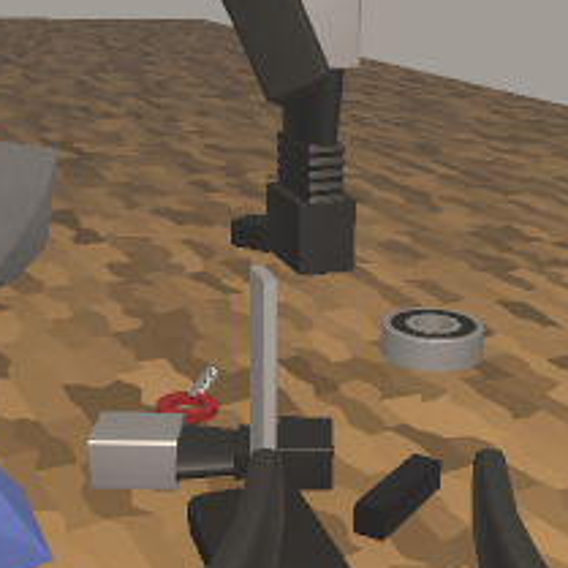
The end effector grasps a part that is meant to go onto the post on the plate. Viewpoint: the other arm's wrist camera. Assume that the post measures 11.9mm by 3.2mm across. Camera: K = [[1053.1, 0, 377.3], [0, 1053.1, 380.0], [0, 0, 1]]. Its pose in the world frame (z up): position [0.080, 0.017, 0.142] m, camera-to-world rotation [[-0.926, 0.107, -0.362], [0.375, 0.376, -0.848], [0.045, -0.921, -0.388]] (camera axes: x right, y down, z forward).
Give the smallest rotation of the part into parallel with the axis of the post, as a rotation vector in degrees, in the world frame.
[0, -1, 0]
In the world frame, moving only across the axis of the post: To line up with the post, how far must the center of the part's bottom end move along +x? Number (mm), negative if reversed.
12
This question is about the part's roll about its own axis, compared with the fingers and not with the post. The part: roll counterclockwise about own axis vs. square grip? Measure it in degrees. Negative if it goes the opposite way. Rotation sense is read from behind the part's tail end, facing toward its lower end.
31
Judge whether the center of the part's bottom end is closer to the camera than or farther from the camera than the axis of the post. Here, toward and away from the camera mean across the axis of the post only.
farther
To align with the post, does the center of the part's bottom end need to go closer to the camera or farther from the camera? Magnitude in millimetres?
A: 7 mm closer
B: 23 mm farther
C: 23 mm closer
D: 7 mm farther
A
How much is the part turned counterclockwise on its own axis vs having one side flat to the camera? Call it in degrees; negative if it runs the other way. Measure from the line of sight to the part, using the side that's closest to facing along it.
21
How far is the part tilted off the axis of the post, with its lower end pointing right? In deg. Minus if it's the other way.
1
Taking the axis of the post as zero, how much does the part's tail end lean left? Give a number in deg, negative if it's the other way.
1
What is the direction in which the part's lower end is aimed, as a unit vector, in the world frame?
[-0.03, 0.00, -1.00]
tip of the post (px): (263, 272)
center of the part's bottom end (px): (310, 259)
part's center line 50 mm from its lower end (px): (309, 22)
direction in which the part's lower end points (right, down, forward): [-0.02, 0.92, 0.40]
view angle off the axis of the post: 73°
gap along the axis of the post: 1 mm
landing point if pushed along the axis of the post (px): (309, 264)
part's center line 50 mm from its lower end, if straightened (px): (315, 22)
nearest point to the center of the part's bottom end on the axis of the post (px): (263, 267)
